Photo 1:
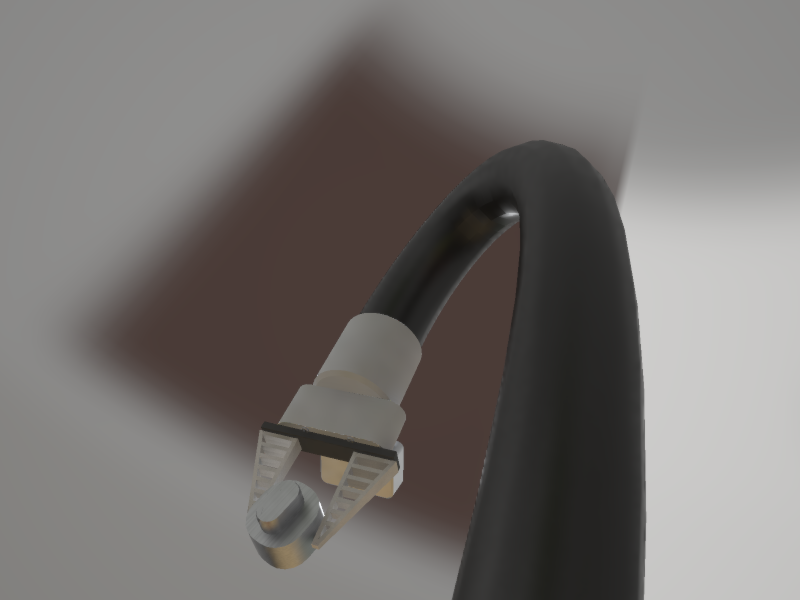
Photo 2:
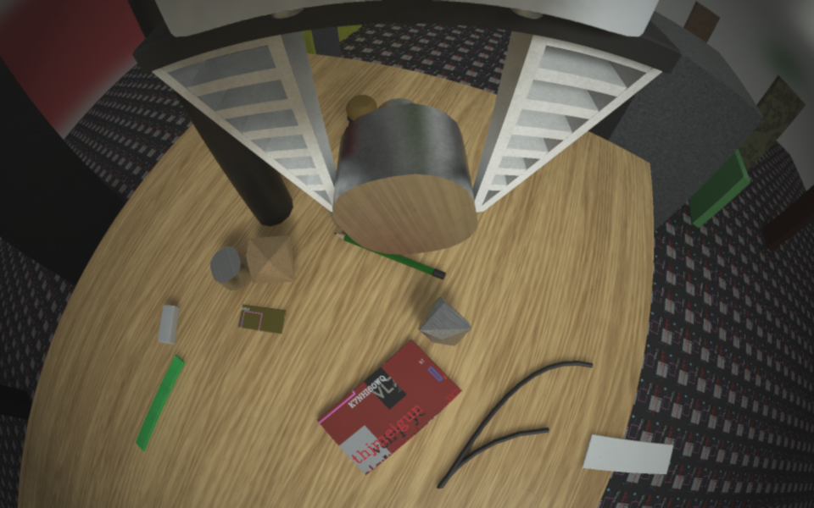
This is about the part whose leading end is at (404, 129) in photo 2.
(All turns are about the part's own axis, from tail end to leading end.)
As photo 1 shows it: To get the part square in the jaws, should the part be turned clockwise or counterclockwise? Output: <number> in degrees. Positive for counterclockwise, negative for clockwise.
16.8
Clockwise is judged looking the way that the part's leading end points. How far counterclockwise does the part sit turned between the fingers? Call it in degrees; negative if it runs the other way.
16.8
